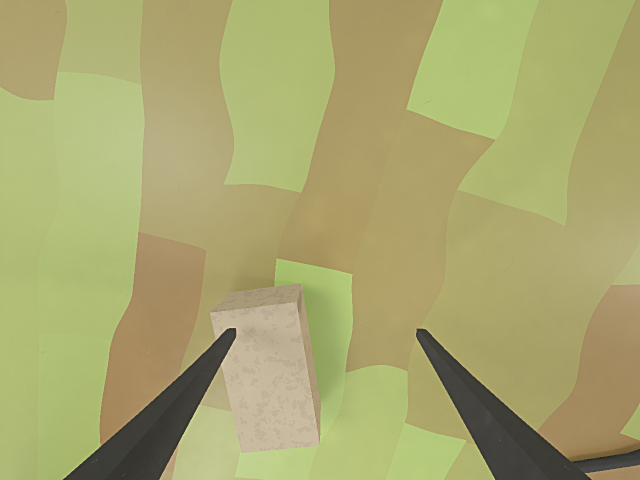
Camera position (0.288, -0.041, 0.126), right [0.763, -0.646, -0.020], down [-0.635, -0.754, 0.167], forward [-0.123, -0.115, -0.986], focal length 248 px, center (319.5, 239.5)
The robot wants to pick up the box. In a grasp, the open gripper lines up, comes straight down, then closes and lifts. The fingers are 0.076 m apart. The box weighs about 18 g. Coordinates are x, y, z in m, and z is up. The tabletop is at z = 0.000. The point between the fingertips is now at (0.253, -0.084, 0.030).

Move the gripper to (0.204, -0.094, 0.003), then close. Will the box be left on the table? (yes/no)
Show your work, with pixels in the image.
Open fingertips: (203, 369) and (339, 370)
Their height above the table: 0.003 m
Way in: clear.
The fingers overlap it by 0.022 m from their tips.
Width at the pads: 0.039 m
Once gripped, the pads press on it about 5° from head-on.
Weight: about 18 g
Center of mass: (272, 364), 0.010 m horizontally from the middle of where it's gripped
The pads can hold that.
Answer: no

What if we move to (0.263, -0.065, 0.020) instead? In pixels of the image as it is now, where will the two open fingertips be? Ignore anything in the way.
(231, 276) and (402, 275)

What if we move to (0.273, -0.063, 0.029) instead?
(238, 267) and (425, 266)
